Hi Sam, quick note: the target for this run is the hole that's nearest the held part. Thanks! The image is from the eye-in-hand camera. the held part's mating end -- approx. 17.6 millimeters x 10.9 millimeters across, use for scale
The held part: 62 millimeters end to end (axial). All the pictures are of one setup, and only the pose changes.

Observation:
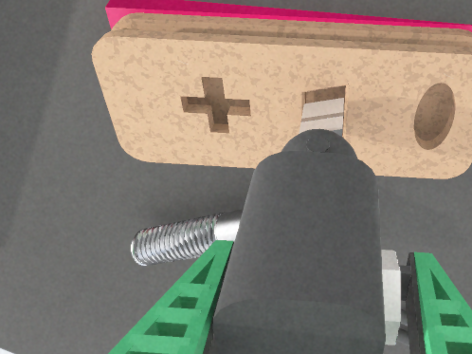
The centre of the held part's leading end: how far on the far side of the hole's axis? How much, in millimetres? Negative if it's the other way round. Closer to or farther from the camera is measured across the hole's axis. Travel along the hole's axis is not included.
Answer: 0.0
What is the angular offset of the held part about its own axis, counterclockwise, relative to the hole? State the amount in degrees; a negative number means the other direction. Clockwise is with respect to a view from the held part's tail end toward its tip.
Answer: 0

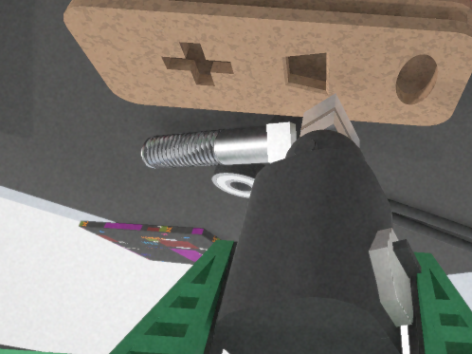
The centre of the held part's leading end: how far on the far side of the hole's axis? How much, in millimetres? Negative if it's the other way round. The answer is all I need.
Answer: +4.5
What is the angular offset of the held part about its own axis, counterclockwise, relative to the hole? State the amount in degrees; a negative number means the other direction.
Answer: +26

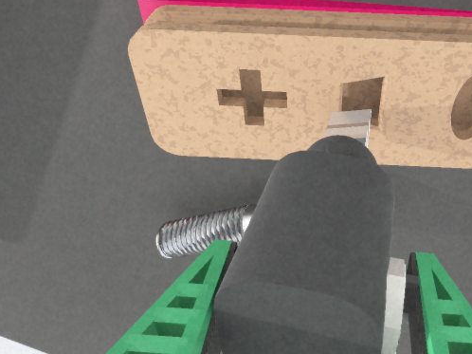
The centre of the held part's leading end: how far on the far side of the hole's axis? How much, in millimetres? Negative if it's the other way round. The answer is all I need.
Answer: +5.2
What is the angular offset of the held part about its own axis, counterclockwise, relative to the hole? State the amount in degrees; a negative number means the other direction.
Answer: 0

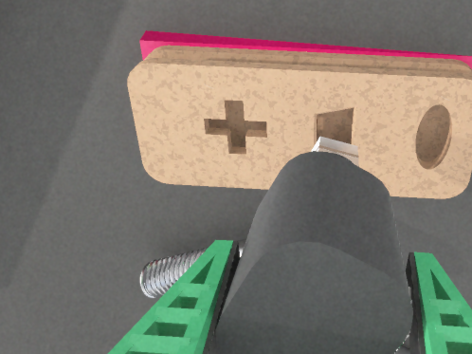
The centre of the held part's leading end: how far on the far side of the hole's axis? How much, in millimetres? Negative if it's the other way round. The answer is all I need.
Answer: +1.6
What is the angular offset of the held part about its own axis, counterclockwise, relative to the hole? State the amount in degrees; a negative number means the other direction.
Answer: -28
